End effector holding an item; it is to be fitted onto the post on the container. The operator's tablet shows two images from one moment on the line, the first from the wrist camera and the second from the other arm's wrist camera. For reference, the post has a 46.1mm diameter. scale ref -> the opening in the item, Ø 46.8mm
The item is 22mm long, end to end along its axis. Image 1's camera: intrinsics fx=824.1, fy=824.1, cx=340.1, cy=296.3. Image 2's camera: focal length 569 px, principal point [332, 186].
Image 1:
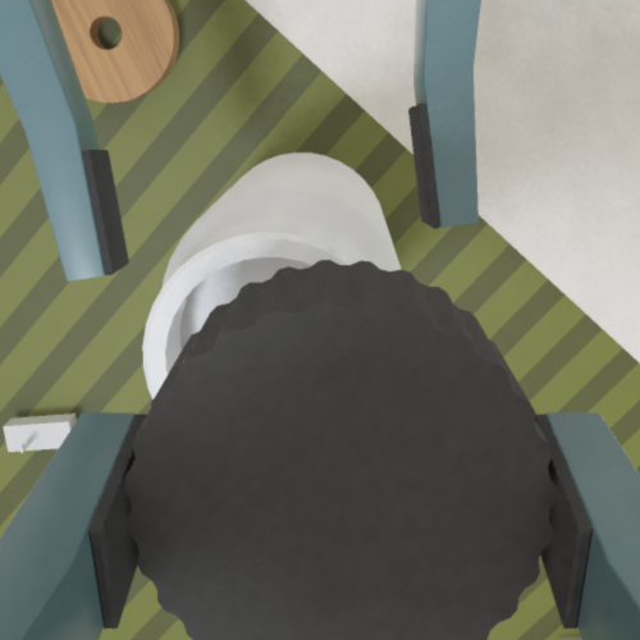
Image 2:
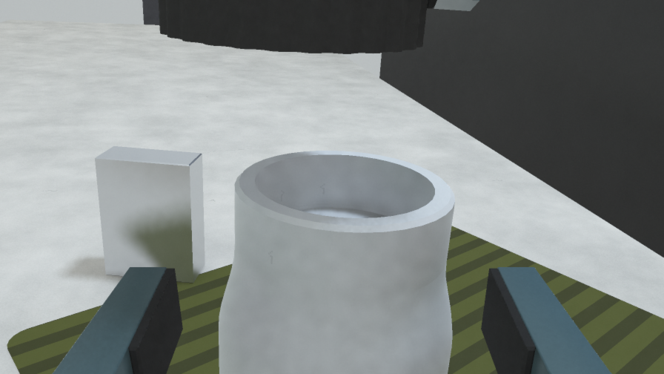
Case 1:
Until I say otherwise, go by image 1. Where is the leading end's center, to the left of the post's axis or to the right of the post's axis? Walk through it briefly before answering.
Leading end at [340, 432], post at [272, 361]
Gap along the axis ≈ 29.1 mm
Pushed straight on, it lands at [340, 364]
Its miss has a component of 68.3 px right
Scale that way ≈ 5.65 px/mm
Offset = 68.3 / 5.65 = 12.1 mm
Answer: Right

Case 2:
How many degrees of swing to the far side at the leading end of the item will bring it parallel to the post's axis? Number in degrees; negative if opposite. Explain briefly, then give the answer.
Leading end at [340, 432]
20 mm back along its center line: [340, 501]
If it were straight, that would be at [340, 500]
The difference has a component of 0.5 px to the far side
At about 7.6 px/mm, that's 0.5 / 7.6 = 0.1 mm
Its rear end leans asin(0.1 / 20) = 0° that way
Answer: 0

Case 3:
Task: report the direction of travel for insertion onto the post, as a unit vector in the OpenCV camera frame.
[0.00, -0.25, 0.97]

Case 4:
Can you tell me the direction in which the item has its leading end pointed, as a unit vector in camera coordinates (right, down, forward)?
[0.00, -0.25, 0.97]

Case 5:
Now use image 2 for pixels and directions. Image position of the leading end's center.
[293, 35]

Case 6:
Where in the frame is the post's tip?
[345, 181]

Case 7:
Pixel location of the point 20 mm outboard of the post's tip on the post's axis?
[351, 87]

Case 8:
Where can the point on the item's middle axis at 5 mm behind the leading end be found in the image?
[294, 8]

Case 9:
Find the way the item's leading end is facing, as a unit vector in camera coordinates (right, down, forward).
[-0.06, 0.94, 0.35]

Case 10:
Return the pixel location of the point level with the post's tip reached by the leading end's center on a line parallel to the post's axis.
[289, 175]

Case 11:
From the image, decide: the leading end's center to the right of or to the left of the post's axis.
Left

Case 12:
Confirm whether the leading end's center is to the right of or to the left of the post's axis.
Left

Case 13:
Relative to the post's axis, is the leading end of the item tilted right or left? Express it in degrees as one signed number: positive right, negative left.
0
